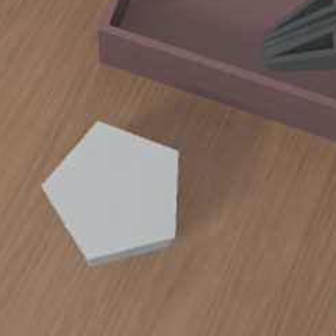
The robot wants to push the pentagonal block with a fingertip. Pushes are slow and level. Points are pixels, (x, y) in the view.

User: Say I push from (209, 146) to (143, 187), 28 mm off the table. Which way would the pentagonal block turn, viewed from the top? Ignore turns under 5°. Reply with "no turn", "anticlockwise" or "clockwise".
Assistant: no turn
